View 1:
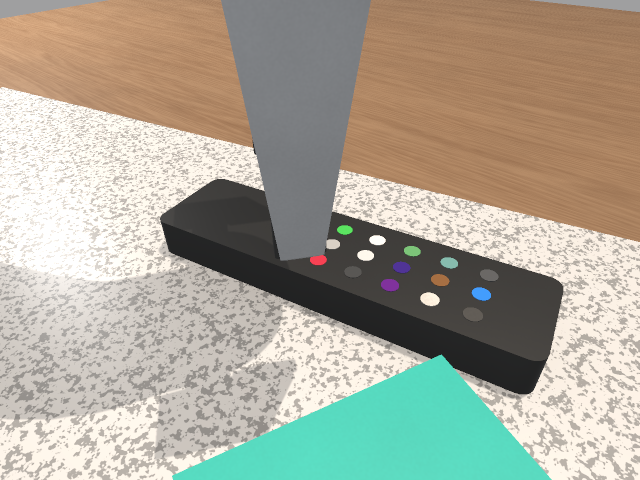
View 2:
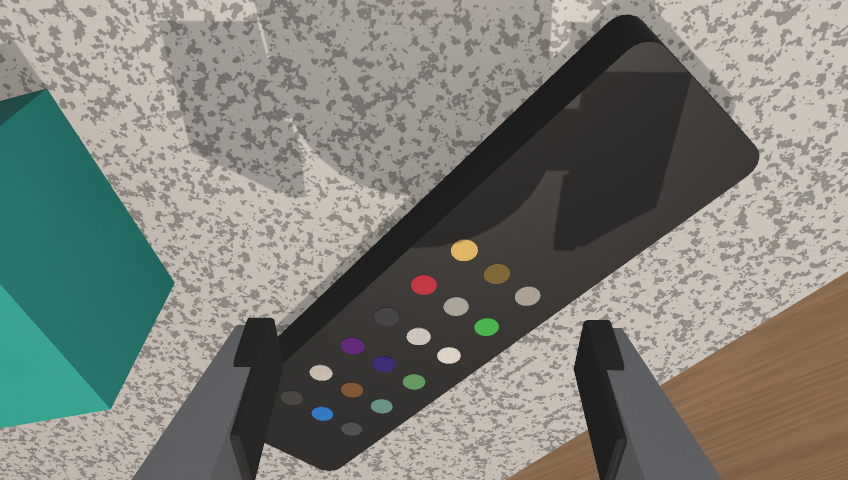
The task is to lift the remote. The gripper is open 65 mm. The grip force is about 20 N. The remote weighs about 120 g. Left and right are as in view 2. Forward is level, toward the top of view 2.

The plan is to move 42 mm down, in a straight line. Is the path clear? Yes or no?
No

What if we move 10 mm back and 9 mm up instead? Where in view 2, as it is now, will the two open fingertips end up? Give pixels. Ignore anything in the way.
(277, 407) and (579, 409)

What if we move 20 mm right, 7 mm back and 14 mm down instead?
(378, 322) and (647, 324)

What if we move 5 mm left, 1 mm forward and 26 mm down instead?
(279, 264) and (538, 266)

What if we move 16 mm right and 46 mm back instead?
(363, 465) and (611, 467)

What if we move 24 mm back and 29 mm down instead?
(312, 325) and (545, 327)

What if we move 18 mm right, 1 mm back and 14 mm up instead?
(354, 397) and (678, 400)
